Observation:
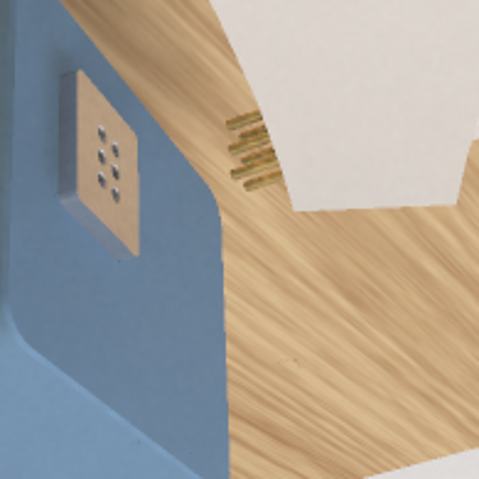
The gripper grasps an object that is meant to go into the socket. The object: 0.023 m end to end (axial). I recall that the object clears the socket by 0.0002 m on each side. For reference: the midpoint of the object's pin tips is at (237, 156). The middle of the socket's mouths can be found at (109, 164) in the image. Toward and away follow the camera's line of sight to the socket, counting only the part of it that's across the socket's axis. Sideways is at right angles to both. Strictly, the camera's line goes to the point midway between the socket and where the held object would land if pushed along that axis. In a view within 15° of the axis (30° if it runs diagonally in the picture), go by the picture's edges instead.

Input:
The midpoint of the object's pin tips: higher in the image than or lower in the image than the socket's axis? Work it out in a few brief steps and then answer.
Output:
Tip at (237, 156), socket at (109, 164)
Gap along the axis ≈ 12.2 mm
Pushed straight in, it lands at (120, 188)
Its miss has a component of 26.4 px down in the image
Scale that way ≈ 11.01 px/mm
Offset = 26.4 / 11.01 = 2.4 mm
Answer: lower

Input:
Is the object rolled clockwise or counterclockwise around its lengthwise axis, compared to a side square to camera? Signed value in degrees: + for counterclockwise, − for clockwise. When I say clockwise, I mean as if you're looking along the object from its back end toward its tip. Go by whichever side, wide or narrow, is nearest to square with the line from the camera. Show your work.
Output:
Across its tip, its midline runs from (234, 129) to (239, 184)
Square to the camera, that would run from (226, 125) to (247, 187)
So it's rolled about 33° clockwise
Answer: -33

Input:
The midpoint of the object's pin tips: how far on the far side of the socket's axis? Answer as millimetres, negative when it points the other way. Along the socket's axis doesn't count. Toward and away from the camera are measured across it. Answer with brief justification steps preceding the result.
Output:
Tip at (237, 156), socket at (109, 164)
Gap along the axis ≈ 12.2 mm
Pushed straight in, it lands at (120, 188)
Its miss has a component of 3.9 px farther from the camera
Scale that way ≈ 4.18 px/mm
Offset = 3.9 / 4.18 = 0.9 mm
Answer: 0.9

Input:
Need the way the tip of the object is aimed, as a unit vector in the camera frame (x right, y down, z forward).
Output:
[-0.90, 0.19, 0.38]

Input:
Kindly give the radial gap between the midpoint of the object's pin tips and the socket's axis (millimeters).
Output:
2.6 mm
